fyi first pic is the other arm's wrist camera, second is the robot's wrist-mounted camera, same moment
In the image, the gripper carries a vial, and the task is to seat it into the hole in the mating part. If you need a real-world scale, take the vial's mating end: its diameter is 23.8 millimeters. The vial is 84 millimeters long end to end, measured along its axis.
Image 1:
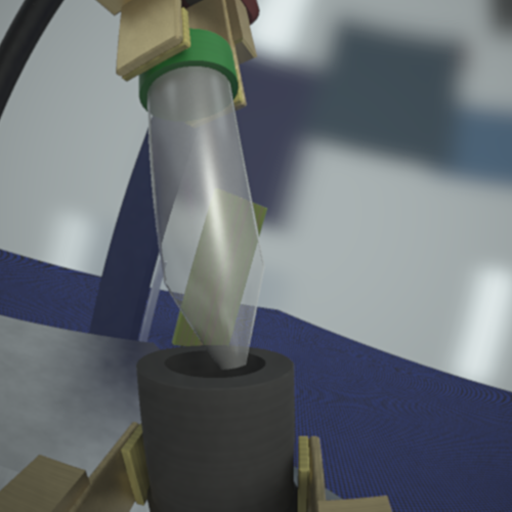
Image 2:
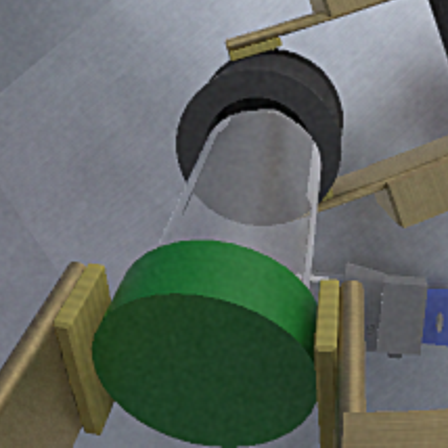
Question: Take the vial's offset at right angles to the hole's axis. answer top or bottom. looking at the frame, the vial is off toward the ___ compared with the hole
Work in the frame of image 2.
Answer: top
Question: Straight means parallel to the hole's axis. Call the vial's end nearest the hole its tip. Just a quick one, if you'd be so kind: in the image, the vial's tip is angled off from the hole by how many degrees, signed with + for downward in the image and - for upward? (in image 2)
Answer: -14°
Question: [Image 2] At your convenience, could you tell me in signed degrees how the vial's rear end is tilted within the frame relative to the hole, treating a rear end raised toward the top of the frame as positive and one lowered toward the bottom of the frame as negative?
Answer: -14°
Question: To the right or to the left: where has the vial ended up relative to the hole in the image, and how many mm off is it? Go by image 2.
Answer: To the right, 3.6 mm
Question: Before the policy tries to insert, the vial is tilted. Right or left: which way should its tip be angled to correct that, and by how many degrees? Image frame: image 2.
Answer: Left, 2 degrees
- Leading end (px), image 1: (232, 366)
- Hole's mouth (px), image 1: (215, 362)
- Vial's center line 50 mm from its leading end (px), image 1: (197, 163)
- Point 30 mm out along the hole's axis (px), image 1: (214, 240)
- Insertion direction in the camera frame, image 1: [0.00, 0.99, -0.15]
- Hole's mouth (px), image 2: (257, 149)
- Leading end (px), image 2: (272, 121)
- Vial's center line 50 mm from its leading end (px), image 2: (240, 239)
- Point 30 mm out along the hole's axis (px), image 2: (243, 181)
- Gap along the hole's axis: 0.9 mm
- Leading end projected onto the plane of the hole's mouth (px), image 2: (273, 121)
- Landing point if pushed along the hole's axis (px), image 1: (233, 369)
